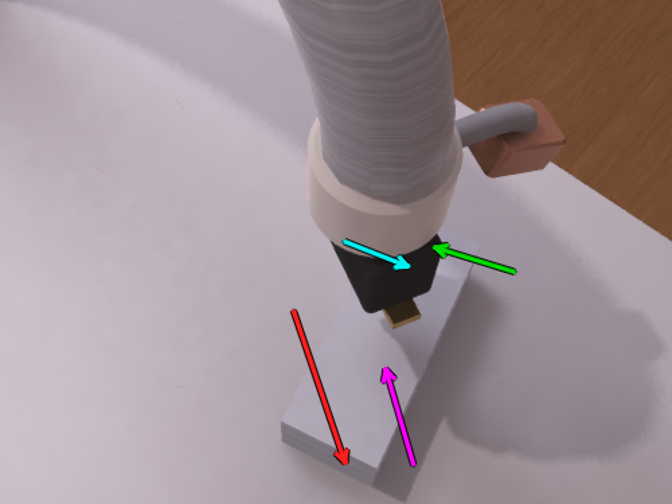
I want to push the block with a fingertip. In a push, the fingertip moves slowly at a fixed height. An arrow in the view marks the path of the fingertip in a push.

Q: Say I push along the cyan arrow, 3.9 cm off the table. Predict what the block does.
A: It slides, and turns clockwise by about 20° (seen from above).
